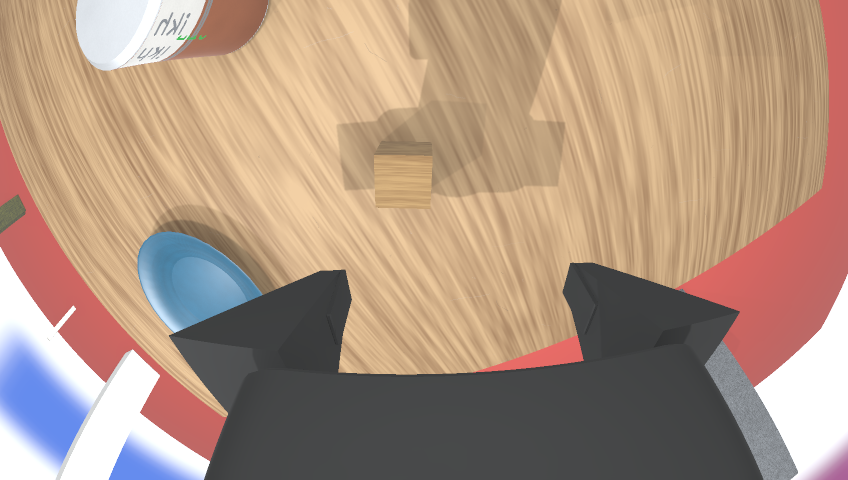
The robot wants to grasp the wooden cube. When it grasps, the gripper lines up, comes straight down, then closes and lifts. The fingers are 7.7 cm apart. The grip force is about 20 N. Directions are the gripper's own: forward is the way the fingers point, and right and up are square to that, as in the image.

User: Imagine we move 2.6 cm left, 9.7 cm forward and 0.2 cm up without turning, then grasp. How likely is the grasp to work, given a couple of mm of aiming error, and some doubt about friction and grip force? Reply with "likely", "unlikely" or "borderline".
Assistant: borderline
